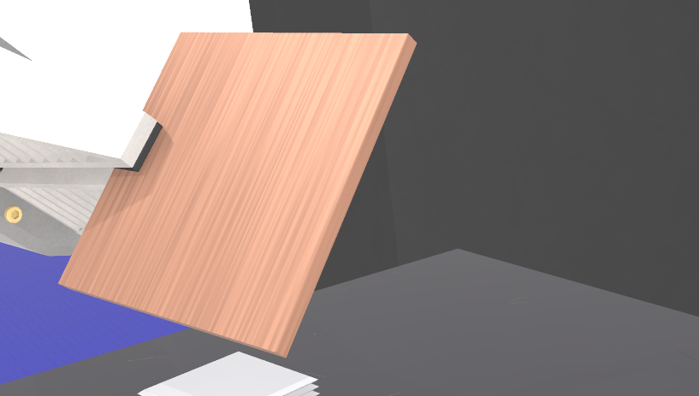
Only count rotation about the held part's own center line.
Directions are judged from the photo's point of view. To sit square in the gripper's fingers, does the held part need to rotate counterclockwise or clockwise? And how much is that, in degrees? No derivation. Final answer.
3 degrees clockwise
